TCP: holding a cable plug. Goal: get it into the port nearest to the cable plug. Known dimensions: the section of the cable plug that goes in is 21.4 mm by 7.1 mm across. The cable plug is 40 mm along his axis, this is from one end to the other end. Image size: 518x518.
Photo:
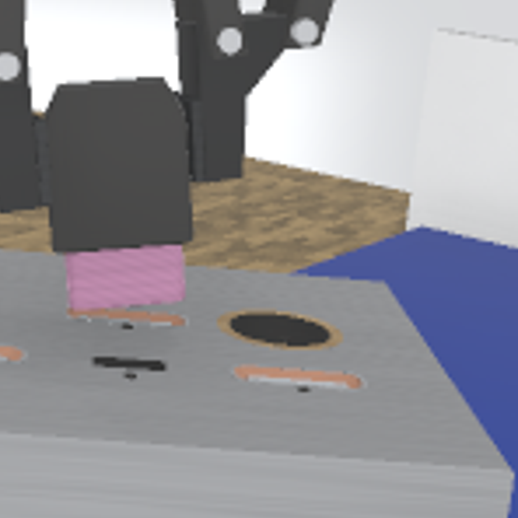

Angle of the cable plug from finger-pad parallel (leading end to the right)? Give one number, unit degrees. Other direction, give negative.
0
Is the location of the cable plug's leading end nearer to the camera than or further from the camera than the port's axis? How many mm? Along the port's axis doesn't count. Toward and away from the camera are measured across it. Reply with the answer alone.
1.9 mm nearer
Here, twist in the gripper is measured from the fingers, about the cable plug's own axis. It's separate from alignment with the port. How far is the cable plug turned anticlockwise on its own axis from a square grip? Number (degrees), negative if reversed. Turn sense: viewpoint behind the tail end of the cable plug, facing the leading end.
-18
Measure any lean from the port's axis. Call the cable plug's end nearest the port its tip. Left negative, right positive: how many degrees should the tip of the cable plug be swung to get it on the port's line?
-10°
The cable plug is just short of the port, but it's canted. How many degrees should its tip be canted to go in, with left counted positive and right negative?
+10°
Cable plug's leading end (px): [127, 301]
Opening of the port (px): [126, 316]
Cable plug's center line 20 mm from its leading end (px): [119, 195]
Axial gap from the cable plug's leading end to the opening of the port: 3.5 mm
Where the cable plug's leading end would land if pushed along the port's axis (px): [125, 319]
